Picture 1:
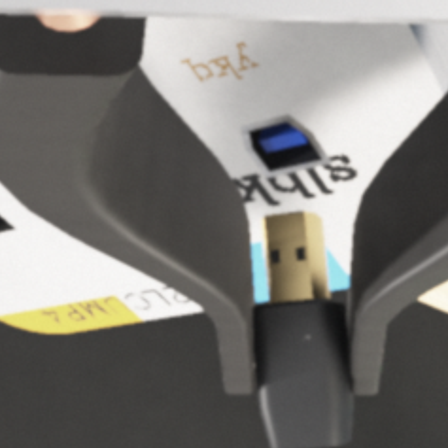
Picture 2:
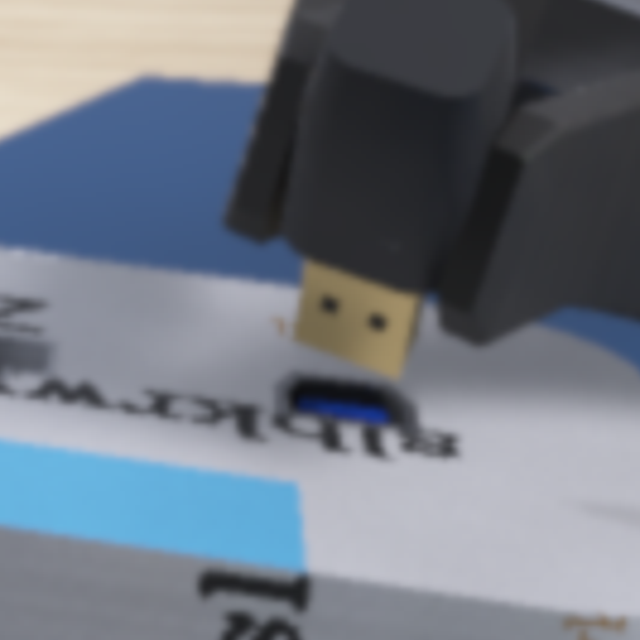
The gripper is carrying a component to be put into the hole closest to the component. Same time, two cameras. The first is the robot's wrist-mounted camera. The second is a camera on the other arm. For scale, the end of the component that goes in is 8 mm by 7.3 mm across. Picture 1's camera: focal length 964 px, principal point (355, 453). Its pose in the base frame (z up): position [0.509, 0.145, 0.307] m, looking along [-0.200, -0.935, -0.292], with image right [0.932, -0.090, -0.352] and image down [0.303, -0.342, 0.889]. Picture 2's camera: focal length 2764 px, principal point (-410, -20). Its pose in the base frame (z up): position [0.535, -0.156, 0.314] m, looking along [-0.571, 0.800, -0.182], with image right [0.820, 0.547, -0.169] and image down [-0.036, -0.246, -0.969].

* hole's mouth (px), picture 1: (282, 146)
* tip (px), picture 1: (289, 216)
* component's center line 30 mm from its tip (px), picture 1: (310, 432)
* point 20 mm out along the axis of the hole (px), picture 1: (255, 266)
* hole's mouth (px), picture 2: (344, 401)
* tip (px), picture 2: (360, 326)
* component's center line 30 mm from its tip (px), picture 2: (416, 46)
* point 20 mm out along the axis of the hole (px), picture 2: (380, 151)
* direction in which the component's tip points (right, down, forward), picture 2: [0.07, 0.71, 0.70]
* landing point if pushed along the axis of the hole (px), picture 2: (346, 425)
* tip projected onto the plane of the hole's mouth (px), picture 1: (298, 171)

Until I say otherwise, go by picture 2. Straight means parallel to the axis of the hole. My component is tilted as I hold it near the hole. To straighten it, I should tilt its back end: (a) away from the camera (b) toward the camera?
a

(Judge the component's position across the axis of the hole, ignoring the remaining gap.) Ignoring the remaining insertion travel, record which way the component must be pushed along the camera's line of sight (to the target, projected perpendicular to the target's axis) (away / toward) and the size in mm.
Away, 5.2 mm

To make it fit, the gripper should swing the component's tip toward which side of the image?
Right

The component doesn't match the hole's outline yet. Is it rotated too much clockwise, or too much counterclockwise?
It's rotated too much clockwise.

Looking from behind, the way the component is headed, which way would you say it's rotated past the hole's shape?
Clockwise.

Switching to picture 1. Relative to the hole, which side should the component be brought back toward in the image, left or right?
Left

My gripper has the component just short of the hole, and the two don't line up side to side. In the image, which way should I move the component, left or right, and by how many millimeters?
Left, 3.0 mm
